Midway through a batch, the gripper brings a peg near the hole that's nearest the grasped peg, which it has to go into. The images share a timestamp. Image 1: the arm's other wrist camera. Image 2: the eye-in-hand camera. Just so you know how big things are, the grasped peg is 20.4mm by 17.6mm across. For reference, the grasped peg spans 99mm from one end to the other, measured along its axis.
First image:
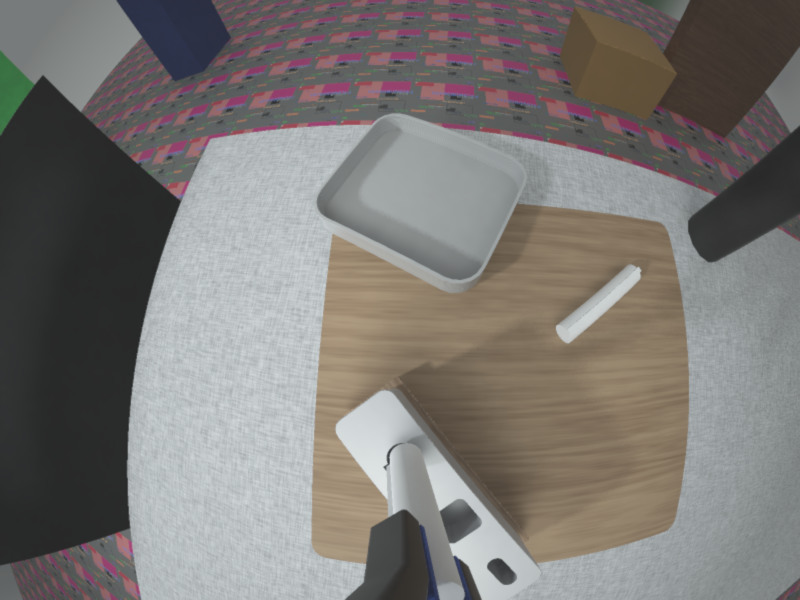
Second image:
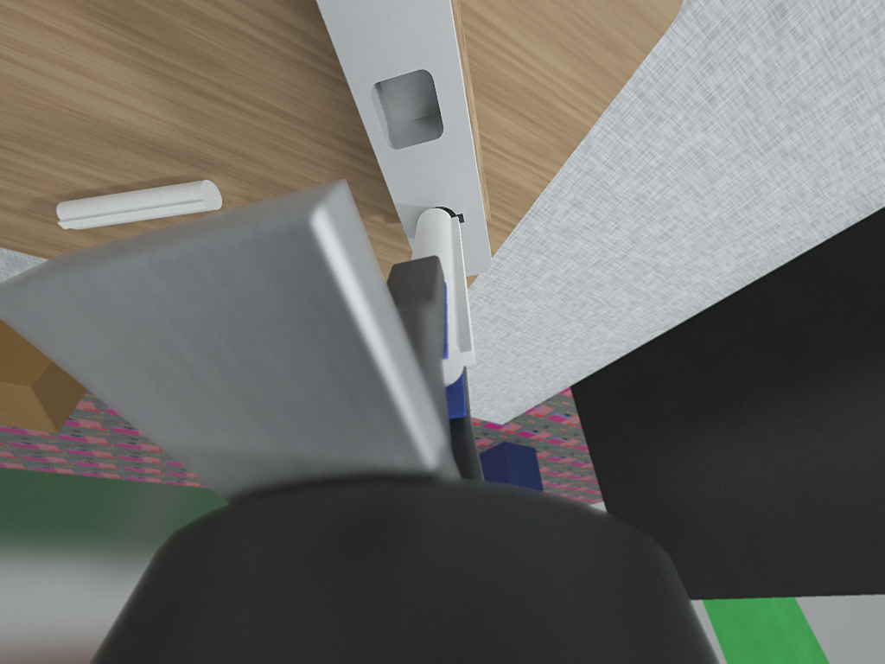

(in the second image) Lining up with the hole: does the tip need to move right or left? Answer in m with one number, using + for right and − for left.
0.002
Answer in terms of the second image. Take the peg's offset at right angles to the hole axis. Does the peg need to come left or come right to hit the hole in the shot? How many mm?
Right, 2 mm
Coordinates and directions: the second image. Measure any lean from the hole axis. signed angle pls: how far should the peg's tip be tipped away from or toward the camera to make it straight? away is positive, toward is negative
-14°
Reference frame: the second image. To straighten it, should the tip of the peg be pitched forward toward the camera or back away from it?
The tip should be pitched forward toward the camera.
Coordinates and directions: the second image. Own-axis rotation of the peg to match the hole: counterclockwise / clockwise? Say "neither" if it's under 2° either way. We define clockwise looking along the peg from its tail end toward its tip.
neither
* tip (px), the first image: (406, 457)
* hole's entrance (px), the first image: (402, 458)
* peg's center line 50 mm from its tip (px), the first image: (415, 509)
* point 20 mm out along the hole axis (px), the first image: (400, 467)
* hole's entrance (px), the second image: (439, 223)
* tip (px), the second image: (435, 226)
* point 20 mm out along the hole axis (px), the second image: (440, 249)
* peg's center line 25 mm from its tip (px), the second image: (434, 247)
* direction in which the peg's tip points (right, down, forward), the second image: [0.00, -0.60, 0.80]
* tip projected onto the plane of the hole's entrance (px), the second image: (435, 223)
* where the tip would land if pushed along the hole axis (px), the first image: (406, 456)
